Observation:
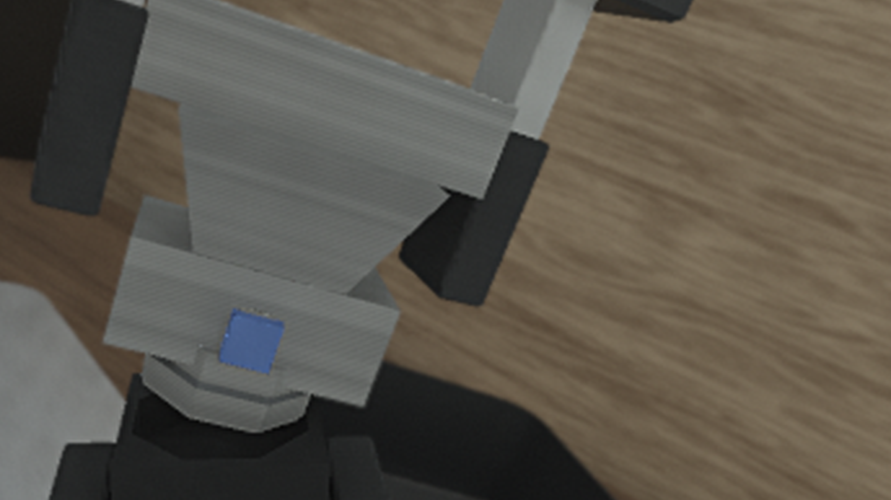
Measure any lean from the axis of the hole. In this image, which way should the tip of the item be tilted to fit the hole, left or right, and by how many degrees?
Right, 16 degrees

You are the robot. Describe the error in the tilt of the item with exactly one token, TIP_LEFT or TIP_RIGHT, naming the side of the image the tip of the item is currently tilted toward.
TIP_LEFT

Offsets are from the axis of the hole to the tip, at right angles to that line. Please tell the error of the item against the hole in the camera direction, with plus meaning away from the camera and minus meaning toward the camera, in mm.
+2.2 mm
